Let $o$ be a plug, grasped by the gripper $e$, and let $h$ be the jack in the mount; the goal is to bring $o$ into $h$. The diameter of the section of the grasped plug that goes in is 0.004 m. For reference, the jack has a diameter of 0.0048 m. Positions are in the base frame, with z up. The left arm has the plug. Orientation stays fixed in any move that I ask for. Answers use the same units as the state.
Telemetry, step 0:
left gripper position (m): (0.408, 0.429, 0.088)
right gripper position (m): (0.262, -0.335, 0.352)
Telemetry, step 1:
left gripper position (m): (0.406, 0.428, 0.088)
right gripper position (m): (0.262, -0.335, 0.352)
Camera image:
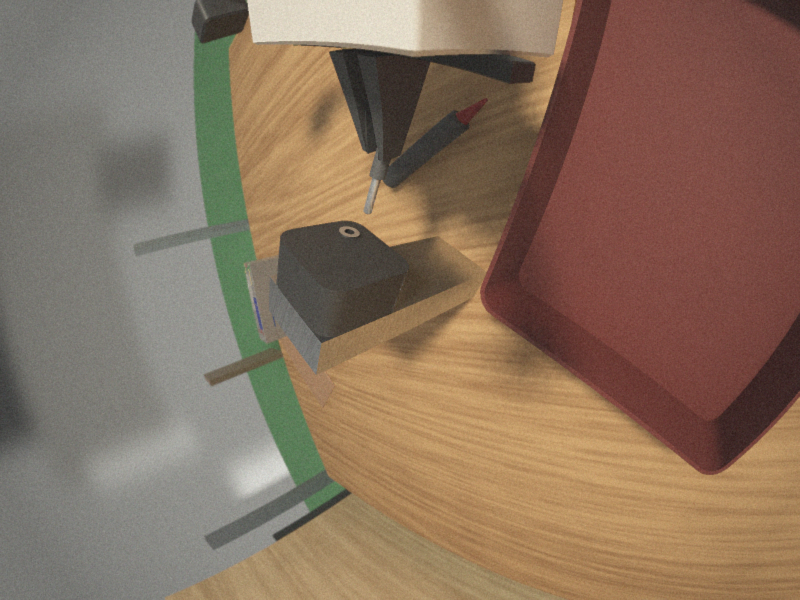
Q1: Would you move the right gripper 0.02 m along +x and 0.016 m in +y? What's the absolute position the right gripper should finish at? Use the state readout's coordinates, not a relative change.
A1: (0.282, -0.319, 0.352)
